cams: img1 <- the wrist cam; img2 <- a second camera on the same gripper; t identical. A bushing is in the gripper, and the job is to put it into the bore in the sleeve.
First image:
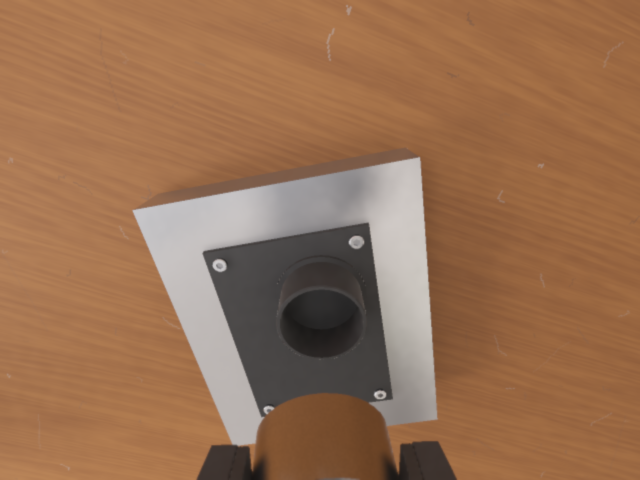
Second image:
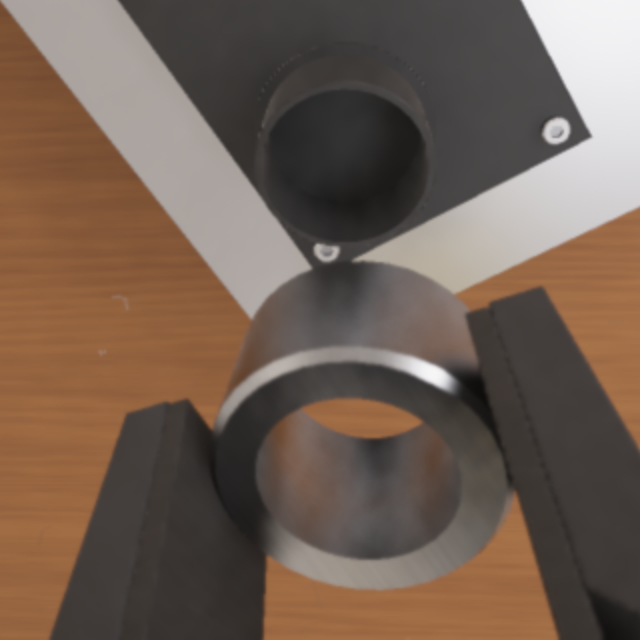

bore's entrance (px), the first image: [321, 325]
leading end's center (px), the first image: [322, 436]
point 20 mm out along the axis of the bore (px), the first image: [322, 369]
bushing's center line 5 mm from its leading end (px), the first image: [323, 460]
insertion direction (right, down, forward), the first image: [0.00, -0.40, 0.91]
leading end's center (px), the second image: [364, 371]
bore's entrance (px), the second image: [344, 169]
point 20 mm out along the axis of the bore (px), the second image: [344, 226]
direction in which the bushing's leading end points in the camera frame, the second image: [0.13, -0.34, 0.93]
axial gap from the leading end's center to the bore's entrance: 45.0 mm
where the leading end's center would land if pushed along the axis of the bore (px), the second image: [357, 194]
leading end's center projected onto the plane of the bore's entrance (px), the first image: [320, 312]
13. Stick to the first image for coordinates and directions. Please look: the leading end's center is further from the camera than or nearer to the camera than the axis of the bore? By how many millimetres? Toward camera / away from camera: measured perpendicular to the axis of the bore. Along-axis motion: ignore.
5.3 mm nearer
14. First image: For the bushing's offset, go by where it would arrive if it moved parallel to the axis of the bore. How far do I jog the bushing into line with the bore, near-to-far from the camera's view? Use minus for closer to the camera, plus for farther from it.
+5.3 mm
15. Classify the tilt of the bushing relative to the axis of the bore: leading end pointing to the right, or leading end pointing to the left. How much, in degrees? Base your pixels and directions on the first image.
3 degrees left
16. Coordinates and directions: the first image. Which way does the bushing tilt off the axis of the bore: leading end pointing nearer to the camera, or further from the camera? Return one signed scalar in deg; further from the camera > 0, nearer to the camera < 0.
-5
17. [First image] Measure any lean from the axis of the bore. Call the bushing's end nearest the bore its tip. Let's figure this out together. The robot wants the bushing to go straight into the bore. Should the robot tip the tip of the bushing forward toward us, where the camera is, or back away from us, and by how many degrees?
Back away from us, 5 degrees.
